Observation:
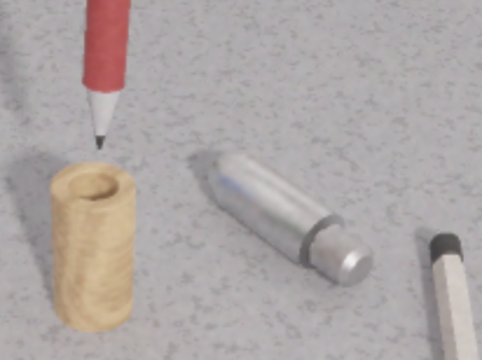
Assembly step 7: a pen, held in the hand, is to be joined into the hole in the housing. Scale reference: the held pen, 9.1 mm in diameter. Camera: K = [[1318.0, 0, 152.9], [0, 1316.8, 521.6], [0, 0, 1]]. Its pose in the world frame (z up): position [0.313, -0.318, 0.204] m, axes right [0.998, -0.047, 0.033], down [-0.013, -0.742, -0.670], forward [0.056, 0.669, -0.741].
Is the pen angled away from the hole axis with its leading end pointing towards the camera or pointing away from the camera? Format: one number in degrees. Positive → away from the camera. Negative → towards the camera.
-5

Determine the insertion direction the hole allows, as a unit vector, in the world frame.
[0.00, 0.00, -1.00]

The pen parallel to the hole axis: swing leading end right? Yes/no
yes

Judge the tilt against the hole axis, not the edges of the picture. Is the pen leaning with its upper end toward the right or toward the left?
Its upper end is leaning toward the right.

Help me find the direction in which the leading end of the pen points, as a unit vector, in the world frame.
[-0.06, -0.09, -0.99]

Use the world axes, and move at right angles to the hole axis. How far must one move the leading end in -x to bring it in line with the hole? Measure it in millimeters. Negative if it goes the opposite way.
1.4

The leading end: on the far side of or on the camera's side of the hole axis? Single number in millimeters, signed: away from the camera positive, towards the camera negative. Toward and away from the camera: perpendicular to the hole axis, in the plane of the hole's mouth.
1.3

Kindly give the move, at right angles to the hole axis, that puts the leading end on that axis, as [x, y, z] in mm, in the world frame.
[-1.4, -1.3, 0.0]

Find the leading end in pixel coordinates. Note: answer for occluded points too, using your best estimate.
(99, 149)

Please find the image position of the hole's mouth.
(93, 184)

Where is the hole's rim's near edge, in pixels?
(93, 199)

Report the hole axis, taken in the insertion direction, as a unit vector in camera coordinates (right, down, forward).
[-0.03, 0.67, 0.74]

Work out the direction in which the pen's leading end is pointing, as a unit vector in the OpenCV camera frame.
[-0.09, 0.73, 0.68]

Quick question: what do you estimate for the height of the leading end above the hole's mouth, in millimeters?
8.4

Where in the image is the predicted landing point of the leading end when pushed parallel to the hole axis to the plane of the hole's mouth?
(99, 181)

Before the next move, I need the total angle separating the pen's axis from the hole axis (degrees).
6
